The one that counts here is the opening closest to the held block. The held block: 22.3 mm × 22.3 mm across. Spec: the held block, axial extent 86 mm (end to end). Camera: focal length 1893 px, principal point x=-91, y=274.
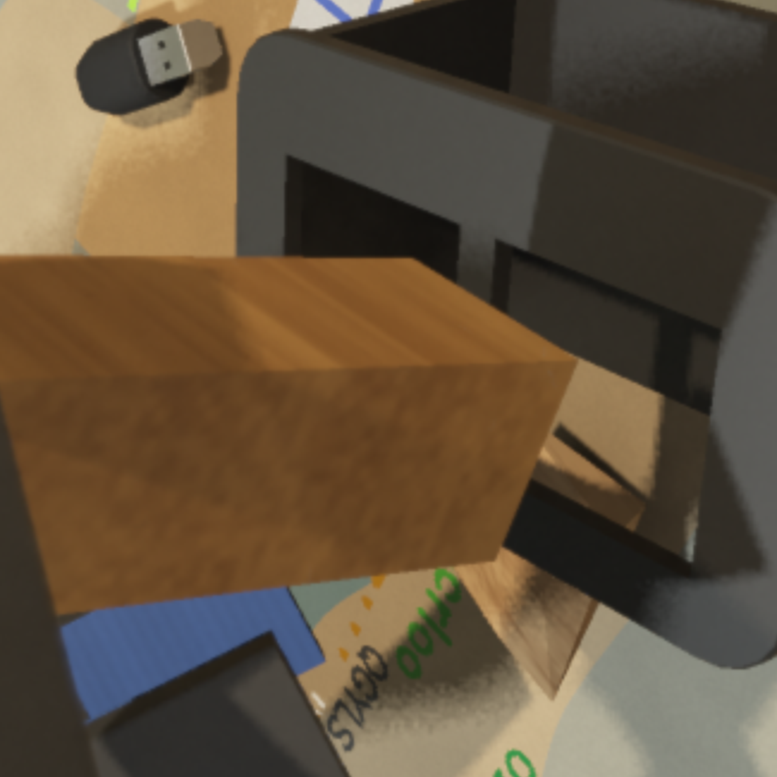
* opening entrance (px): x=589, y=404
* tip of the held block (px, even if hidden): x=456, y=406
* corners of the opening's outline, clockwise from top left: x=495, y=238, x=721, y=329, x=689, y=579, x=478, y=467
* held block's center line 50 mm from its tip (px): x=65, y=427
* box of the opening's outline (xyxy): [478, 238, 721, 579]
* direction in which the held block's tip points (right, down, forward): [0.83, 0.00, 0.55]
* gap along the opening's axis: 18.9 mm
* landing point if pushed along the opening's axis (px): x=586, y=353
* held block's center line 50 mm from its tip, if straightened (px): x=49, y=571
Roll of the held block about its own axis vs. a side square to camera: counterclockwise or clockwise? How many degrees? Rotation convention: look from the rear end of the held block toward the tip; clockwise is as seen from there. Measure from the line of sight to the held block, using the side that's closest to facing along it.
clockwise, 31°
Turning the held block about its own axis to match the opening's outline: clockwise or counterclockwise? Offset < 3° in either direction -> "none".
counterclockwise
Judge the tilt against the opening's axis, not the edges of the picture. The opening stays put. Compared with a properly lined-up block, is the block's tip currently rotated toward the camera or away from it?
The tip is rotated 11° away from the camera.
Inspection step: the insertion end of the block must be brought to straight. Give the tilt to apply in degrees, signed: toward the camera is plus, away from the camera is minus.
11°
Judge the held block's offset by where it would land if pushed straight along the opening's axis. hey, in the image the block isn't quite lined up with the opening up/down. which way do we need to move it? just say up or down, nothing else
down
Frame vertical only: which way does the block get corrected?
Toward the bottom
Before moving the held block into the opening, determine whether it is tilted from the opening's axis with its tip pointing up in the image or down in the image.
down
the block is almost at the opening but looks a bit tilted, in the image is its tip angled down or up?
its tip is angled down.
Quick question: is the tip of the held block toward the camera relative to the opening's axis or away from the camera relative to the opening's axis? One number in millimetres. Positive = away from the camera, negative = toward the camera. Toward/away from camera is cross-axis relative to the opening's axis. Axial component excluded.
-2.8
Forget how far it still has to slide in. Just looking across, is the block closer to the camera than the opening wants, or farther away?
closer
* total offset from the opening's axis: 5.7 mm
